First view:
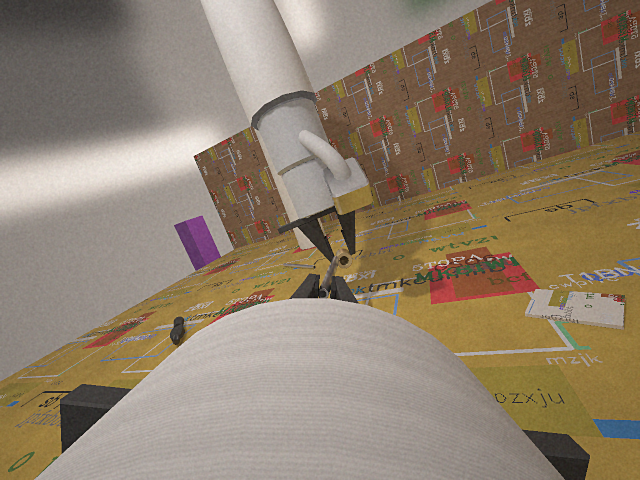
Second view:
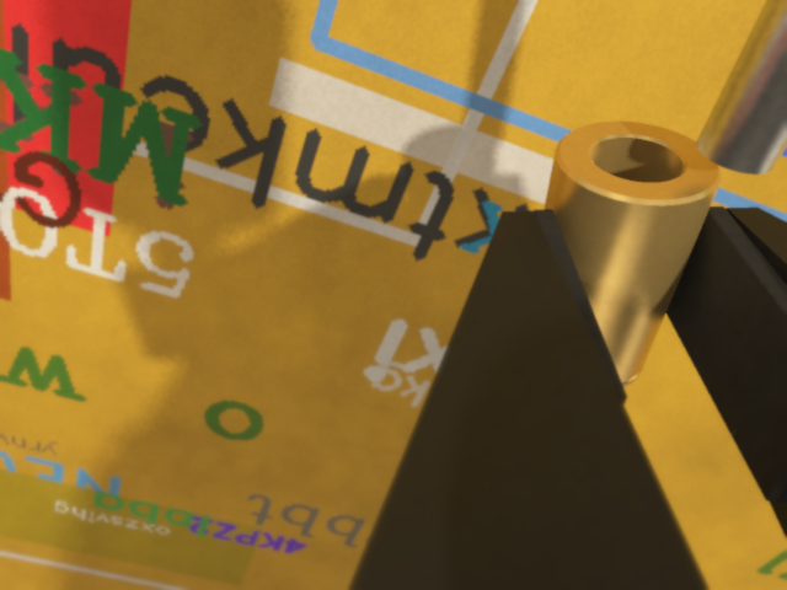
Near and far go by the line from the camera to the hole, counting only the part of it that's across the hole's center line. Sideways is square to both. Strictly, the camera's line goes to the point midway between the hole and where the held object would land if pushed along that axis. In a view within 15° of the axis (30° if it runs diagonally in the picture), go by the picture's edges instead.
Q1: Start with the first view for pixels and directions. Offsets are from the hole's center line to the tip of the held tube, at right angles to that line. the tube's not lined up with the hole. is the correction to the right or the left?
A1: to the right

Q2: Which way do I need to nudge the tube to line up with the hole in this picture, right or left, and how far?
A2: Right, 8.5 mm

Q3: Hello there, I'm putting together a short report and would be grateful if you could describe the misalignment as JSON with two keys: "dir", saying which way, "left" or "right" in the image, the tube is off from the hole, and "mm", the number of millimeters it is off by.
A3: {"dir": "left", "mm": 8.5}

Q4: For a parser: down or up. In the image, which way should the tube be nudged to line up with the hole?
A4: down

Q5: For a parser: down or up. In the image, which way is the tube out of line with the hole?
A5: up

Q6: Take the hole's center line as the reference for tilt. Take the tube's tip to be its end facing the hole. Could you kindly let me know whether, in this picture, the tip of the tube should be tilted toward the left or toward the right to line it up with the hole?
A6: The tip should be tilted toward the left.

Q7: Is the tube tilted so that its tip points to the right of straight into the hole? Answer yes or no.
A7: yes

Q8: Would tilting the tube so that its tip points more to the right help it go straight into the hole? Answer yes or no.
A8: no
